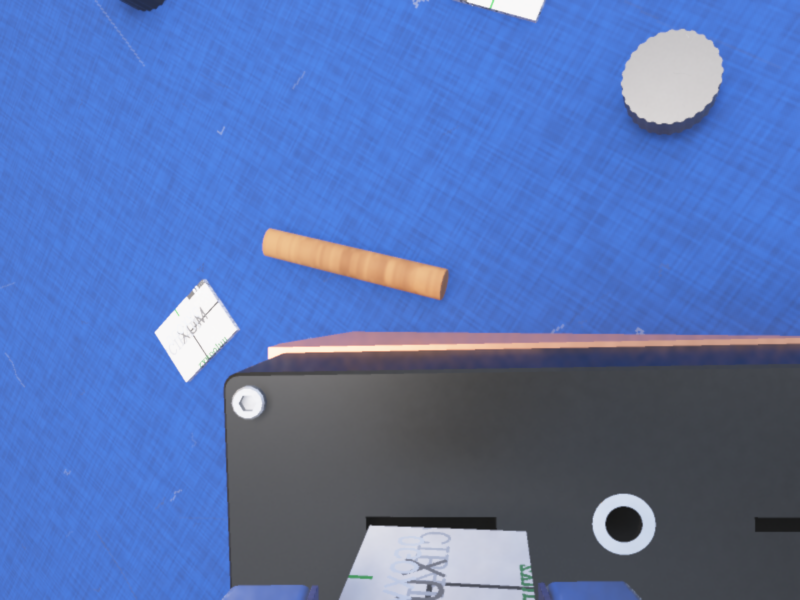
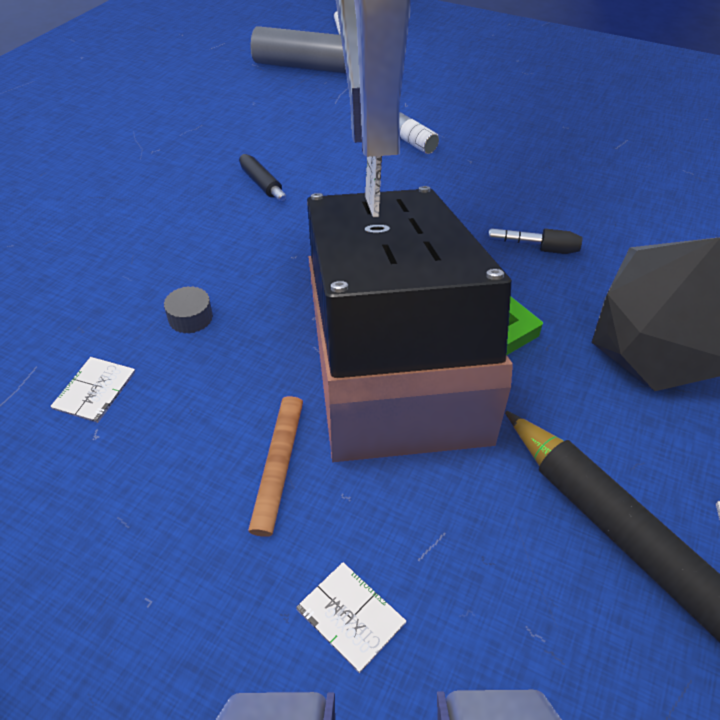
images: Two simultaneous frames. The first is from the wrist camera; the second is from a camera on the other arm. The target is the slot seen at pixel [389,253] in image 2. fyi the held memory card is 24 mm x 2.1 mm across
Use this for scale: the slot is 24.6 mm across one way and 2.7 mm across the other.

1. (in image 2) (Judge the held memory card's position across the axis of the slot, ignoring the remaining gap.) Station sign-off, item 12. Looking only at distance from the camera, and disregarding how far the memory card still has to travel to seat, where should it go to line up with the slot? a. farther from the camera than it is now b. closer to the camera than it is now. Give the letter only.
b

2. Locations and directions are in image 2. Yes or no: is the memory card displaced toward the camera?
No
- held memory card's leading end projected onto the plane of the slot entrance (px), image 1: (446,490)
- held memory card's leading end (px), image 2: (371,206)

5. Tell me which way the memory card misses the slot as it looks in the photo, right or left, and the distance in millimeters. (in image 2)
Left, 6.7 millimeters

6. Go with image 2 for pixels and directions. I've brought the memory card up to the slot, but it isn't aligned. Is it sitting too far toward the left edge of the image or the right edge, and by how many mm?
The left edge, 6.7 mm
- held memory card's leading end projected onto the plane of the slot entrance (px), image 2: (372,252)
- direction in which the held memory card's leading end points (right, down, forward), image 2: [-0.04, 0.85, 0.53]
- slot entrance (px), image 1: (430,523)

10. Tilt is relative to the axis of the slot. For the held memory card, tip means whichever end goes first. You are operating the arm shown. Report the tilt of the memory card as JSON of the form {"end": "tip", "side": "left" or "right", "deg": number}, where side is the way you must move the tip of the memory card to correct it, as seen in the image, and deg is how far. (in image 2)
{"end": "tip", "side": "right", "deg": 5}

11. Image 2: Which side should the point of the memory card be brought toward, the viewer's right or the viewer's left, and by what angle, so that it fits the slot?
The viewer's right, 5°
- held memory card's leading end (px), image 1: (446,534)
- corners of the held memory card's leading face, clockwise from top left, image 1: (370,525), (526,530), (526,544), (370,537)

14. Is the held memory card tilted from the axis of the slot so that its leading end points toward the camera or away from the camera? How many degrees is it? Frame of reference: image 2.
away, 4 degrees

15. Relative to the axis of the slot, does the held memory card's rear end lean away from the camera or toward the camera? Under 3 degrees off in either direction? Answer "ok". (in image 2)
toward
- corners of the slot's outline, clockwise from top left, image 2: (381,244), (387,244), (397,263), (390,264)
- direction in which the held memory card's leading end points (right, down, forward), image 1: [0.14, -0.10, 0.98]
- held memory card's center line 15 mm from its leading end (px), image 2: (373,169)
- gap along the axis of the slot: 19.2 mm

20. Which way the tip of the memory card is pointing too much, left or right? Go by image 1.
It points too much to the right.

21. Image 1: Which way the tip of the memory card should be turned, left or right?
It should be turned to the left.
